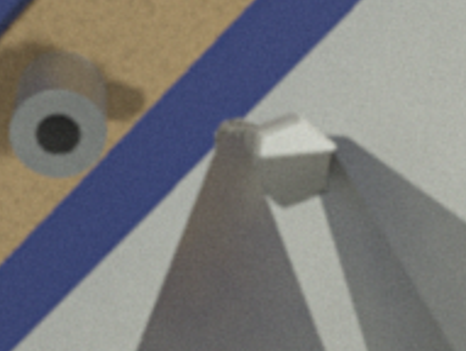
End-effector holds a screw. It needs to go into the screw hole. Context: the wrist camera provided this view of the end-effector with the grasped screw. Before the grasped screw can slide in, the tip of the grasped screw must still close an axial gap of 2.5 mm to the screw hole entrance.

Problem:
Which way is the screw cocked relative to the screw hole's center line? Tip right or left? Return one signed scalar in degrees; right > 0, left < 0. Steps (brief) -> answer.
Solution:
Tip at (235, 139)
20 mm back along its center line: (280, 157)
If it were straight, that would be at (254, 211)
The difference has a component of 29.3 px right
At about 8.51 px/mm, that's 29.3 / 8.51 = 3.4 mm
Its back end leans asin(3.4 / 20) = 10° that way, so its tip points left
Answer: -10
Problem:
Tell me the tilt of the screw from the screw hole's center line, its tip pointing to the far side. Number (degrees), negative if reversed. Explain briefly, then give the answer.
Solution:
Tip at (235, 139)
20 mm back along its center line: (280, 157)
If it were straight, that would be at (254, 211)
The difference has a component of 46.5 px to the near side
At about 7.55 px/mm, that's 46.5 / 7.55 = 6.2 mm
Its back end leans asin(6.2 / 20) = 18° that way, so its tip points to the far side
Answer: 18
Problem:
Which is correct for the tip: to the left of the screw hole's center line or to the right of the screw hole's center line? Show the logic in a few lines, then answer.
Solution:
Tip at (235, 139), screw hole at (58, 134)
Gap along the axis ≈ 2.5 mm
Pushed straight in, it lands at (233, 132)
Its miss has a component of 174.2 px right
Scale that way ≈ 7.25 px/mm
Offset = 174.2 / 7.25 = 24.0 mm
Answer: right
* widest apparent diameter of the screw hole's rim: 46 px
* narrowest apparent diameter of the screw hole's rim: 42 px
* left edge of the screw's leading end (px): (214, 142)
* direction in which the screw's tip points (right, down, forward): [-0.14, -0.01, 0.99]
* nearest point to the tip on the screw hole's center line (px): (57, 142)
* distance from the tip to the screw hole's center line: 24.1 mm
